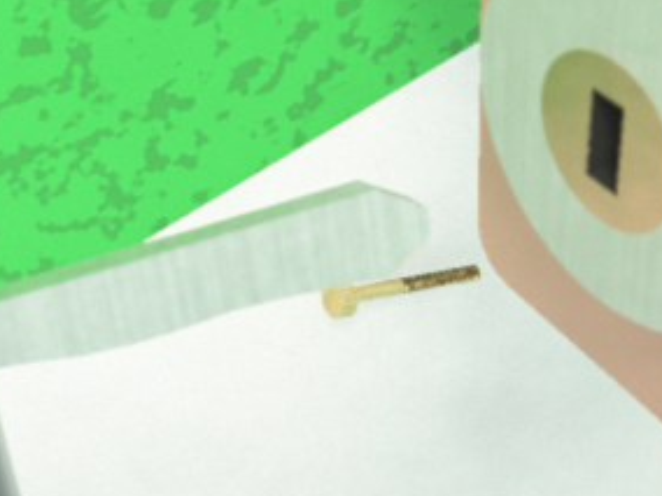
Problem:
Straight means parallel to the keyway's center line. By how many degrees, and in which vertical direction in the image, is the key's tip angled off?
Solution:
4.8° down

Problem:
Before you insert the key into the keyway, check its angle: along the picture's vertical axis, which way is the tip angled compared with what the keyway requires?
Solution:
Down

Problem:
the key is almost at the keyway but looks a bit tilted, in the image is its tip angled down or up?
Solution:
its tip is angled down.

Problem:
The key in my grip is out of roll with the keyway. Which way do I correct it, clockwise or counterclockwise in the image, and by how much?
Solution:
Clockwise, by 15.7°.

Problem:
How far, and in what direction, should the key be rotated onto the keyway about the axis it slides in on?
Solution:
15.7 degrees clockwise

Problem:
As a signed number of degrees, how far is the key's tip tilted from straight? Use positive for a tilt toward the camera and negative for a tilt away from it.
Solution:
+2.4°

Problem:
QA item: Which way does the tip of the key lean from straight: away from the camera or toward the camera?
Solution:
The tip leans 2.4° toward the camera.
